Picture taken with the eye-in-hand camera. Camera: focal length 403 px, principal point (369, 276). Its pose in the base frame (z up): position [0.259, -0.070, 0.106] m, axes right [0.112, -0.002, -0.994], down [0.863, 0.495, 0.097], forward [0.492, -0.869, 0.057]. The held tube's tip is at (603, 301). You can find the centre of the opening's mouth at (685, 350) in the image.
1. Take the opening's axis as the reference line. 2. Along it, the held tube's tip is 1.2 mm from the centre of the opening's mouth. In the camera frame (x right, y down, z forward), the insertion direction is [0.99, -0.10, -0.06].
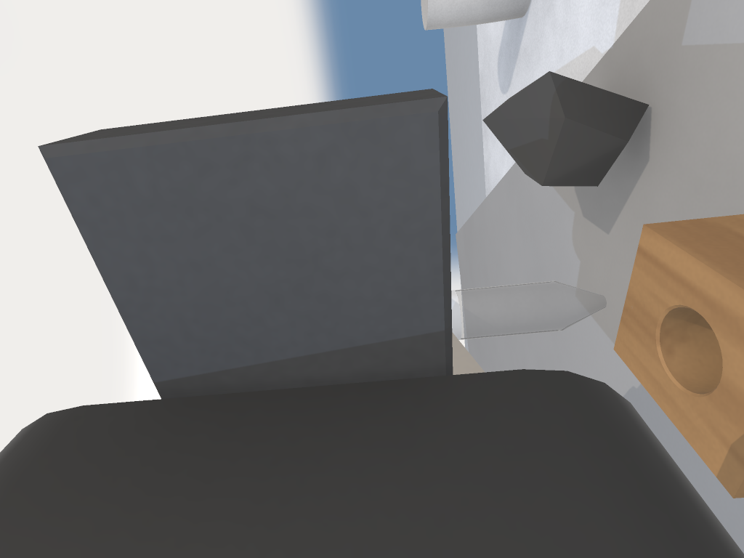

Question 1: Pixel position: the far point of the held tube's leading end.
(600, 302)
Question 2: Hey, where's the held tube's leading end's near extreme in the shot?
(606, 300)
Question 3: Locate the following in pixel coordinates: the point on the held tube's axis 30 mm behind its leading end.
(462, 314)
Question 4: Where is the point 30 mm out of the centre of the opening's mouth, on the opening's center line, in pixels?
(496, 365)
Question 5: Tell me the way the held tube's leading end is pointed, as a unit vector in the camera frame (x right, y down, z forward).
[0.99, -0.10, -0.06]
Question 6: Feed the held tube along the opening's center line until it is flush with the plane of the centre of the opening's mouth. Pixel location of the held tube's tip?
(608, 301)
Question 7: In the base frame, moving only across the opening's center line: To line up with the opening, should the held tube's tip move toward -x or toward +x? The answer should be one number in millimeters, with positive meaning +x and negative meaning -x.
-5.2
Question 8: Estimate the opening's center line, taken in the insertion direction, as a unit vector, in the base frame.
[0.00, 0.00, -1.00]
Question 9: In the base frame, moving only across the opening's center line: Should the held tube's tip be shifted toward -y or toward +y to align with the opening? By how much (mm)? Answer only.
+y, 22.2 mm
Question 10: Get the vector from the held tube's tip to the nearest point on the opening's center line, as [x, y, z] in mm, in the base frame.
[-5.2, 22.2, 0.0]
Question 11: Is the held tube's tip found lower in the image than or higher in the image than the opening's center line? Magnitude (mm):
higher, 10.0 mm
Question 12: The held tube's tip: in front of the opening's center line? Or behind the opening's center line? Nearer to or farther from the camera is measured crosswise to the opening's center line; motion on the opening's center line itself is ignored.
behind
